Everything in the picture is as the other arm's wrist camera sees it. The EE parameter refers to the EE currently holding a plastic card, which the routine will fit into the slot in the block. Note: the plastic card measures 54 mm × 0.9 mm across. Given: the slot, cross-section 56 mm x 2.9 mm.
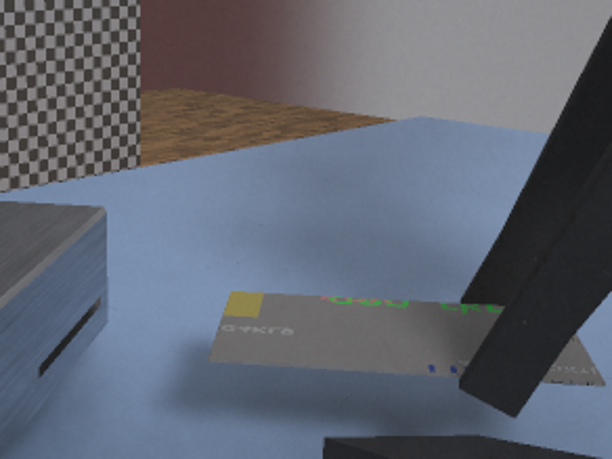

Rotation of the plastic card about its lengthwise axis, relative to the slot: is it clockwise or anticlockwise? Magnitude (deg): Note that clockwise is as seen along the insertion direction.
clockwise, 1 deg
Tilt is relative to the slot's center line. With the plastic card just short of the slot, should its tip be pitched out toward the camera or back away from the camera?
Back away from the camera
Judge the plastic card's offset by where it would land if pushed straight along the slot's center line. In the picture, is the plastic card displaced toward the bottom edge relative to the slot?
No
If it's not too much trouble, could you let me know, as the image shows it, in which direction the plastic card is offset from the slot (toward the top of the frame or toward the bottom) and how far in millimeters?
Toward the top of the frame, 5.5 mm
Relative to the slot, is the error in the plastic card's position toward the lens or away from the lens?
Toward the lens
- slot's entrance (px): (72, 333)
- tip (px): (220, 323)
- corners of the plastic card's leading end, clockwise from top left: (230, 292), (230, 295), (208, 359), (208, 356)
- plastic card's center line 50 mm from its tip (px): (426, 335)
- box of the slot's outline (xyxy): [38, 295, 100, 379]
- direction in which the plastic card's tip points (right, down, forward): [-0.99, -0.05, 0.14]
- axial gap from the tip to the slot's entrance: 38.2 mm
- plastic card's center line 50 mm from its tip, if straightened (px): (427, 338)
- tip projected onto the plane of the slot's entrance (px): (70, 312)
